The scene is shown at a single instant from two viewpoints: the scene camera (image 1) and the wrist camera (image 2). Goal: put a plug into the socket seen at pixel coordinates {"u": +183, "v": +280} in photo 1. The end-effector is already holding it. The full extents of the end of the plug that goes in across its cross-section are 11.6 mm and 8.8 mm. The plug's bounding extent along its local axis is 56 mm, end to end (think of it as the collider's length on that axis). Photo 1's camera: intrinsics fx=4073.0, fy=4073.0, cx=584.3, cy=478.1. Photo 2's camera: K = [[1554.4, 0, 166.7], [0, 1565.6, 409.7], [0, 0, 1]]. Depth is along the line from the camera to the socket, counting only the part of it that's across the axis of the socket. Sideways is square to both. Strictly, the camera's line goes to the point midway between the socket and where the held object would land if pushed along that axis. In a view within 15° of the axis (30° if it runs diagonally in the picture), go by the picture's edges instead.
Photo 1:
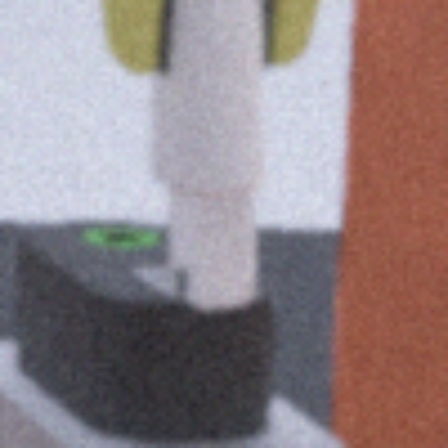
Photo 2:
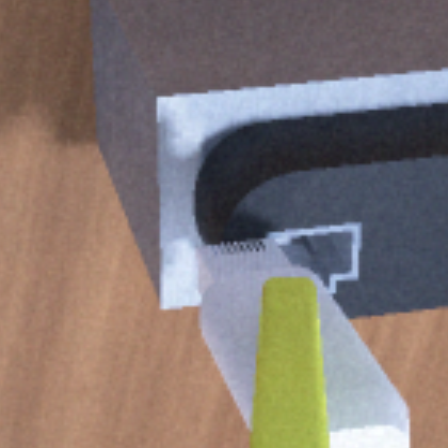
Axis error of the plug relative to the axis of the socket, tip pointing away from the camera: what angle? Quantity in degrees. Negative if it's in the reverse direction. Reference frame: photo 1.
0
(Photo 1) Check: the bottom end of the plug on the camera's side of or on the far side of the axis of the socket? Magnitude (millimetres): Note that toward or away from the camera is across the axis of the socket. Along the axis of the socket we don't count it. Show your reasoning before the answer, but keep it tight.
Photo 1: tip at [208, 297], socket at [183, 280]
Photo 2: tip at [234, 262], socket at [313, 255]
Let g be the gap along the axis, d the offset away from photo 1's camera, and s the offset to the right in photo 1
s ≈ 3.4 mm
In photo 1 it looks -2.1 mm out along the axis: 0.98 g + 0.21 d = -2.1
In photo 2 it looks -10.2 mm across the axis (right is positive): 0.67 d - 0.74 s = -10.2
Solving: g = 0.3 mm, d = -11.5 mm
Final answer: camera's side, 11.5 mm
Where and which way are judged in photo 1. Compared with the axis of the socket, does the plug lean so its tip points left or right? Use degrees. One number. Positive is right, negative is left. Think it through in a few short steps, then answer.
Tip at [208, 297]
30 mm back along its center line: [205, 68]
If it were straight, that would be at [218, 68]
The difference has a component of 13.1 px left
At about 7.88 px/mm, that's 13.1 / 7.88 = 1.7 mm
Its rear end leans asin(1.7 / 30) = 3° that way, so its tip points right
Final answer: 3
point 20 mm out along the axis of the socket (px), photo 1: [189, 131]
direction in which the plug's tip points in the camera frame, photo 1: [-0.01, 0.96, 0.26]
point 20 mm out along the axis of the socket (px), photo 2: [352, 323]
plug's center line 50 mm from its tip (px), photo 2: [337, 436]
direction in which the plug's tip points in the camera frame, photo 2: [-0.21, -0.49, 0.85]
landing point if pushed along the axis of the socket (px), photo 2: [233, 261]
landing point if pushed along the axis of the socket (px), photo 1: [208, 300]
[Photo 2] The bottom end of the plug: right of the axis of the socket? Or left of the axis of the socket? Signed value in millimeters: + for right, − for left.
-10.5
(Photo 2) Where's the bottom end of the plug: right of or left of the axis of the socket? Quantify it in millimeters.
left, 10.5 mm
